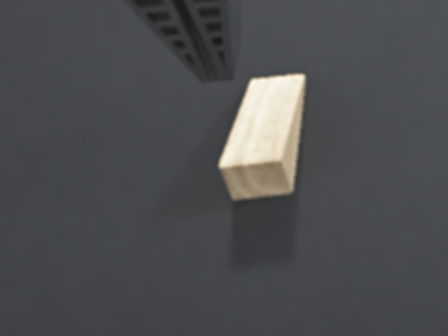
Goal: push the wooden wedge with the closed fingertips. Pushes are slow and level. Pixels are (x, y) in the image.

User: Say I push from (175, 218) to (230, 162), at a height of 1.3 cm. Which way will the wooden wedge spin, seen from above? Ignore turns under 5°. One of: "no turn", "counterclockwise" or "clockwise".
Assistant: counterclockwise
